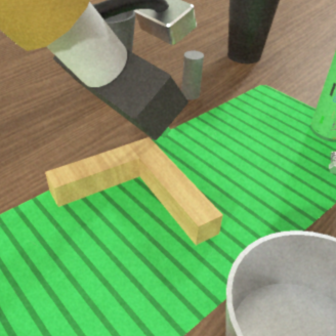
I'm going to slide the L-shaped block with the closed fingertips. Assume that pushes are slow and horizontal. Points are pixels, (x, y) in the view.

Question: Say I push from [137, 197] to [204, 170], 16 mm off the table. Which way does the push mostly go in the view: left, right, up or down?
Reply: right

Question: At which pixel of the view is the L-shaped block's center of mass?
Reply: [138, 180]

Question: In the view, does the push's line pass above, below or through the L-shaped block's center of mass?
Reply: Below it

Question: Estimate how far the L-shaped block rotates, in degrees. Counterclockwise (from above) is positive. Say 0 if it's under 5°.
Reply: 24
